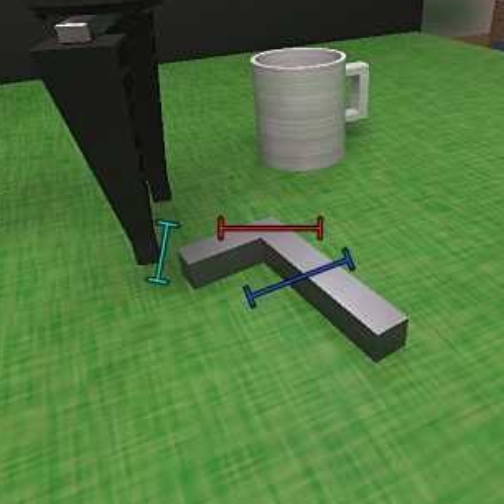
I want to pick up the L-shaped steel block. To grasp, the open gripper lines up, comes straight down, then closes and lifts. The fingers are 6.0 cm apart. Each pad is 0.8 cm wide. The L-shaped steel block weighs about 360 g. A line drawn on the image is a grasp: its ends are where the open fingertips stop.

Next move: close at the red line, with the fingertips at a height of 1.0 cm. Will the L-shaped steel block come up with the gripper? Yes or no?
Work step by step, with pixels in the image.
Open fingertips: (220, 228) and (320, 228)
Way in: clear.
The fingers overlap it by 0.7 cm from their tips.
They meet a corner or a slope.
That's too steep for friction to hold.
Answer: No
